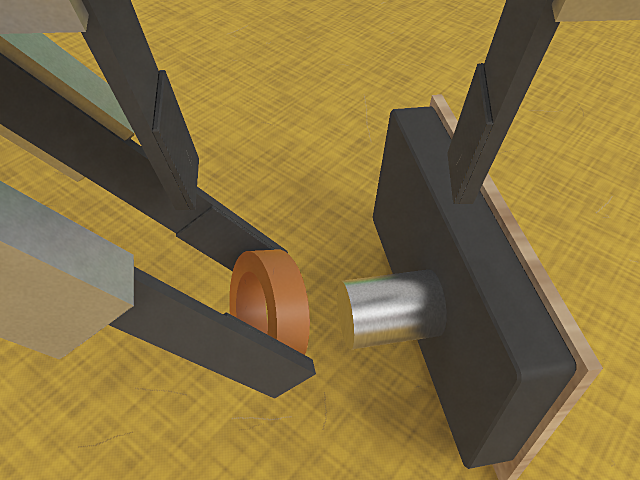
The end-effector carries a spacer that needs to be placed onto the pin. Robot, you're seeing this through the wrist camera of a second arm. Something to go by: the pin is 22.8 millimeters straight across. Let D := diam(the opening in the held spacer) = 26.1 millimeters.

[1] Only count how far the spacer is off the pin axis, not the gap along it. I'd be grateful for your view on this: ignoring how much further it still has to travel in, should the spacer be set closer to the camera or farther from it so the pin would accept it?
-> farther

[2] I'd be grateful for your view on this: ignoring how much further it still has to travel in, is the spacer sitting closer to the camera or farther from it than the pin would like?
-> closer

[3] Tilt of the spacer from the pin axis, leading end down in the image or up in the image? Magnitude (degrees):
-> 1 degree down

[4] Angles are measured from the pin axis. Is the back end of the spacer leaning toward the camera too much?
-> Yes

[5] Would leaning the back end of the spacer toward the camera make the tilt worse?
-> Yes

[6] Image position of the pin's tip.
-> (345, 315)

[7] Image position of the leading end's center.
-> (282, 310)

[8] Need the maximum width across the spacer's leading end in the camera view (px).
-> 123

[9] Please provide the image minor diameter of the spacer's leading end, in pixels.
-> 51

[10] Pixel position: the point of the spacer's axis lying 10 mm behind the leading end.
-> (252, 313)

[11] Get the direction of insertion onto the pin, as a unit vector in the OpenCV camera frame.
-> [0.98, -0.11, 0.18]

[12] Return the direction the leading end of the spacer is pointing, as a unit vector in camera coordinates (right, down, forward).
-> [0.88, -0.04, 0.48]

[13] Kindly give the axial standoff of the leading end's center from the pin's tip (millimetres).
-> 21

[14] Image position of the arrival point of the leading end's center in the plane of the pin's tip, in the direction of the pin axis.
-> (347, 301)

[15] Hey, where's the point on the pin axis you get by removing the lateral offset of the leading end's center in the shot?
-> (281, 324)
